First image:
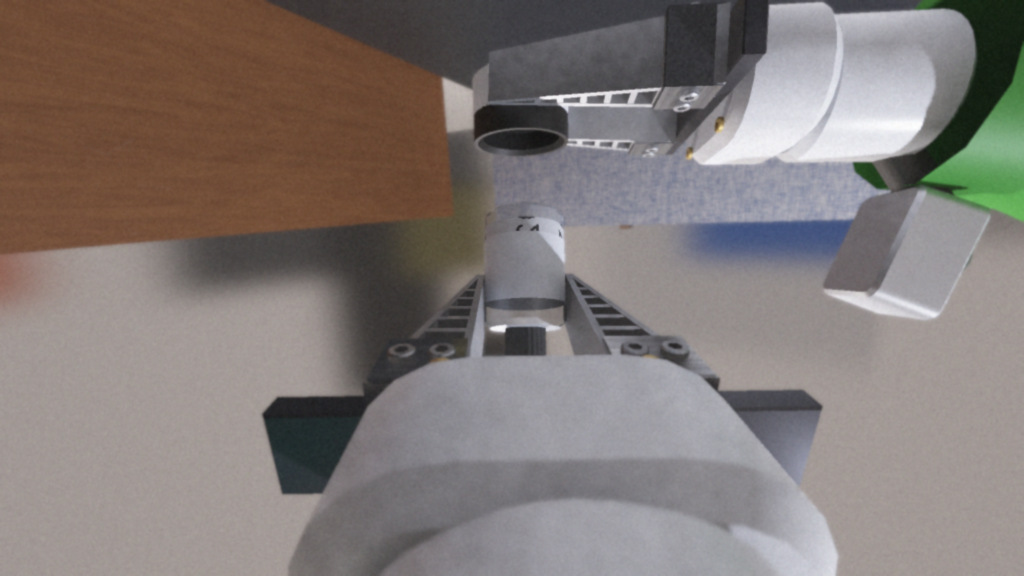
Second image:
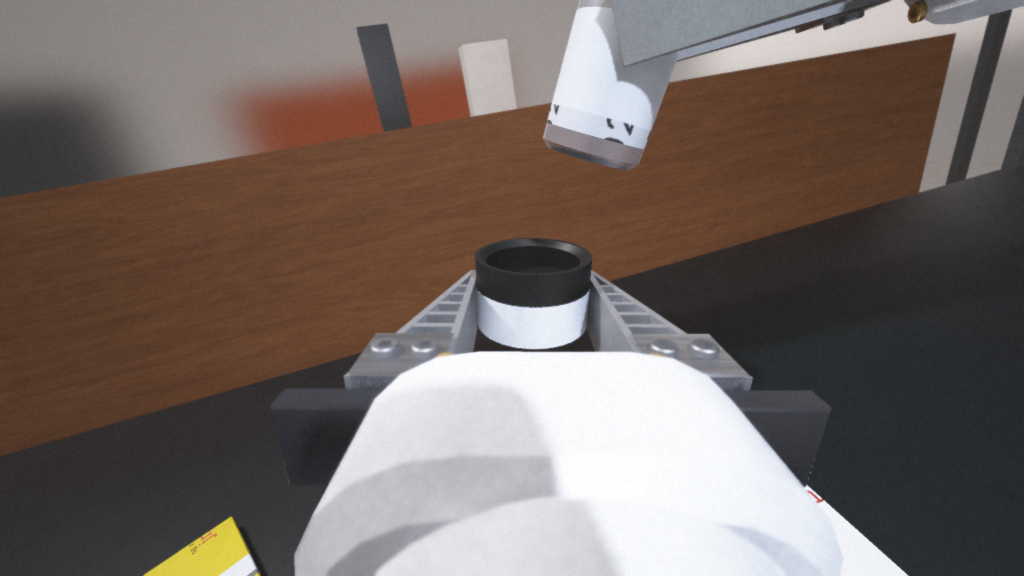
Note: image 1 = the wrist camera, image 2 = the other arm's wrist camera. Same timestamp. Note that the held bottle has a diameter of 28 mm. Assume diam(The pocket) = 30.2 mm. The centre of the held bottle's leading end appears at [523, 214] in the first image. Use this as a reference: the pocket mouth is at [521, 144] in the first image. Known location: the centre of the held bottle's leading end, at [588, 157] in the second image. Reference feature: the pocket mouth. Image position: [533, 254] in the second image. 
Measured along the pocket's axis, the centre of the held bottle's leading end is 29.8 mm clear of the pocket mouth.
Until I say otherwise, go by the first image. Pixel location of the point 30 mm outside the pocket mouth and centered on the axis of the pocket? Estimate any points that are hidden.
[522, 220]

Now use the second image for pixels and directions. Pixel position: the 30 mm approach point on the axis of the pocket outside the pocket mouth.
[535, 156]

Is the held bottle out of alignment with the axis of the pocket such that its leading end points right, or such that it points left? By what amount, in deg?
14 degrees left

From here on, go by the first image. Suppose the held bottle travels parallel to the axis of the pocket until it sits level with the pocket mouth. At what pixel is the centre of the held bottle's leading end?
[521, 131]

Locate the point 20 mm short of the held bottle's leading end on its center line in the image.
[524, 268]

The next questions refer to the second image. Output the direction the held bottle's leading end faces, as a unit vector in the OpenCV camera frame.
[-0.24, 0.88, 0.40]

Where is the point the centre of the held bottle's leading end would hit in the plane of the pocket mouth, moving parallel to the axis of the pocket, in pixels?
[581, 256]

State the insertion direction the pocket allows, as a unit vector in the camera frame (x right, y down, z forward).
[0.00, 0.92, 0.39]

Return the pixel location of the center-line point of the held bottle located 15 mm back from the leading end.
[605, 102]

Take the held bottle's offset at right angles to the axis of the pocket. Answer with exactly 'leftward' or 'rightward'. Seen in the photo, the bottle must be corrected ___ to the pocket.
leftward

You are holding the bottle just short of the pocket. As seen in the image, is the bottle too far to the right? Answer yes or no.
Yes
